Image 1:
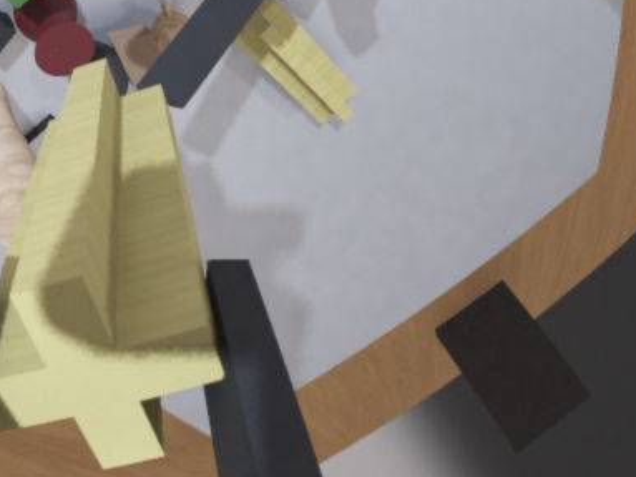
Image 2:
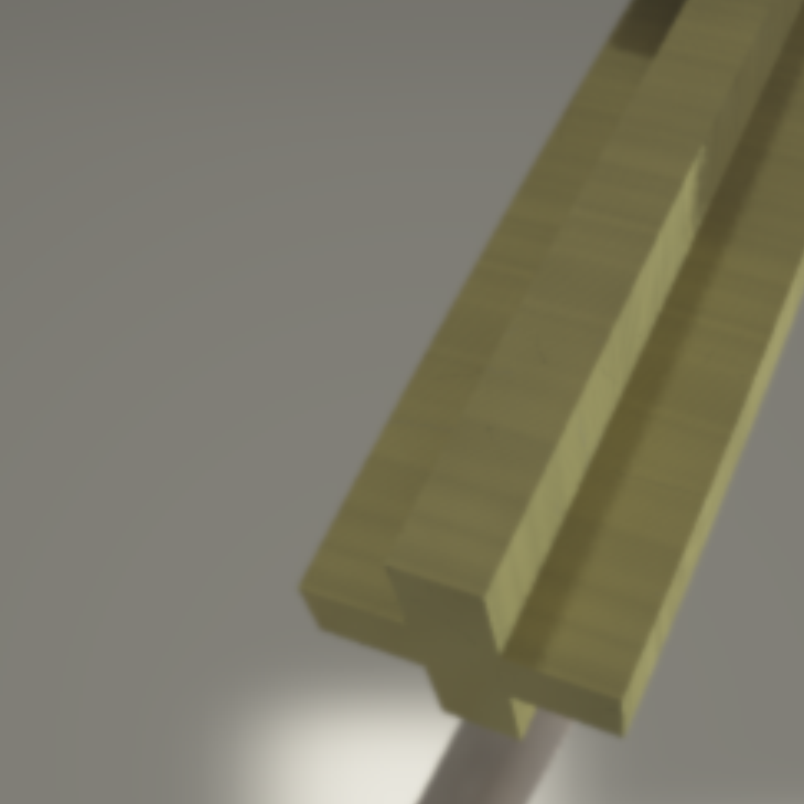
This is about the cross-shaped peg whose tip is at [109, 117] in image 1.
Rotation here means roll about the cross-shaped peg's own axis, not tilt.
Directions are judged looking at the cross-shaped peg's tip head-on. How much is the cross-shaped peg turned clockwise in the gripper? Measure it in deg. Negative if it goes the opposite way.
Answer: 19
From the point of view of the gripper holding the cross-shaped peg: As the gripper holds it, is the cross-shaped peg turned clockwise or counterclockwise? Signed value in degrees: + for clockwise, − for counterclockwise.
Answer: -19
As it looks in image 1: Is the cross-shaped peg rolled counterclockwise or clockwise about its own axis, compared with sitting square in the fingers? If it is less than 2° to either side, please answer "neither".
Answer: counterclockwise
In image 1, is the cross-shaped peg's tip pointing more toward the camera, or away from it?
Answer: away
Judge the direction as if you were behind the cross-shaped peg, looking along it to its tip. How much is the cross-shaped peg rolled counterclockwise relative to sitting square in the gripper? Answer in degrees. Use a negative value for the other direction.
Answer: 19
